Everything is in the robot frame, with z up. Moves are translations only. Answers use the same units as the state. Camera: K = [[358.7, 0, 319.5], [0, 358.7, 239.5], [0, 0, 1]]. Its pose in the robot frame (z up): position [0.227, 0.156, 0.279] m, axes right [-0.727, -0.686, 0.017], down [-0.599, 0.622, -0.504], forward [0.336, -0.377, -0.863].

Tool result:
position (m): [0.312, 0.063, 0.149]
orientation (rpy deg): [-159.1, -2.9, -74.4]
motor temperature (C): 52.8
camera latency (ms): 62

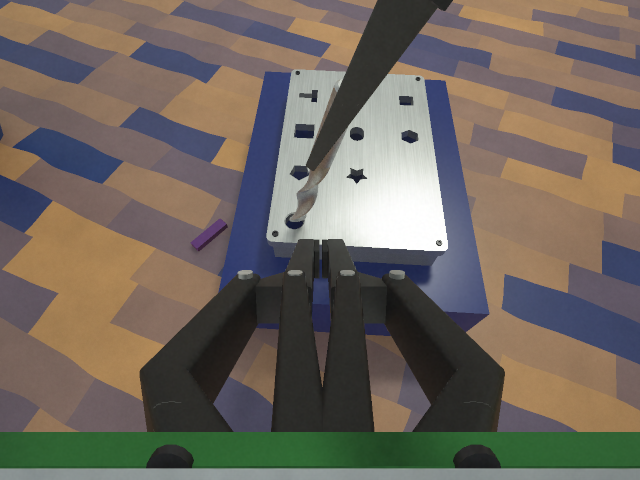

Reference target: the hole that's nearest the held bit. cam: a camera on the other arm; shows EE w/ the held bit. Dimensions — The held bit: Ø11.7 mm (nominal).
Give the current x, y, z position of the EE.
[0.312, 0.063, 0.149]
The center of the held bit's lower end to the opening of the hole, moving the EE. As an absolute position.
[0.316, 0.062, 0.141]
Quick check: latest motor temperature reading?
52.8 C
